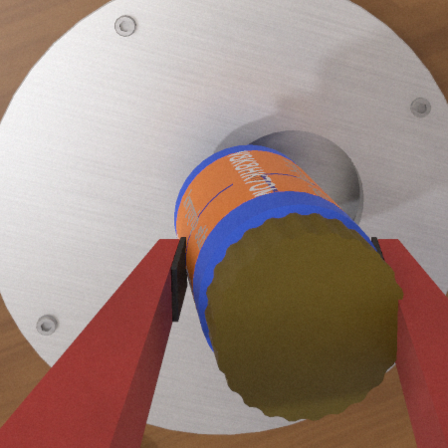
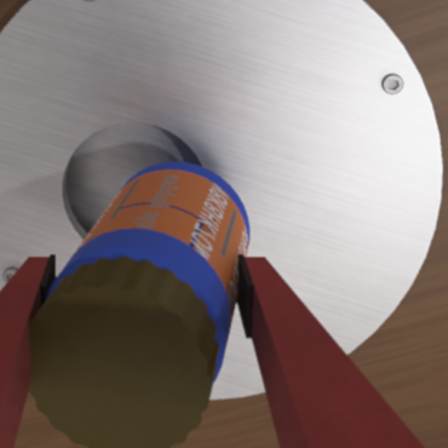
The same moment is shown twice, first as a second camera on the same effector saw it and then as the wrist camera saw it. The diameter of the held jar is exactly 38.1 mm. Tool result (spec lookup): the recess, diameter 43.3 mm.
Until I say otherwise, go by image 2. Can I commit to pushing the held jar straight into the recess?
No. Swing the held jar's back end 6° right and 3° toward the camera, pivoting on its leading end. Move the held jar 14.7 mm left. Then push it straight in.
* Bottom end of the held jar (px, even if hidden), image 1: [244, 212]
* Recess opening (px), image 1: [290, 202]
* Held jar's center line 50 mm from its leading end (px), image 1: [286, 285]
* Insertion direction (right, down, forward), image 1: [-0.10, -0.18, 0.98]
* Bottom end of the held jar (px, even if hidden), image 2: [180, 226]
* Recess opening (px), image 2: [134, 193]
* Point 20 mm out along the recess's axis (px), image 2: [125, 218]
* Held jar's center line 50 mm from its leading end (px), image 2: [138, 318]
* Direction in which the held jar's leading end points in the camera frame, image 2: [0.22, -0.25, 0.94]
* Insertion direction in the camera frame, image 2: [0.10, -0.22, 0.97]
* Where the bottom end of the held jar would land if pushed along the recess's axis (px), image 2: [183, 205]
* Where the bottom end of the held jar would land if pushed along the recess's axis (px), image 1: [241, 194]
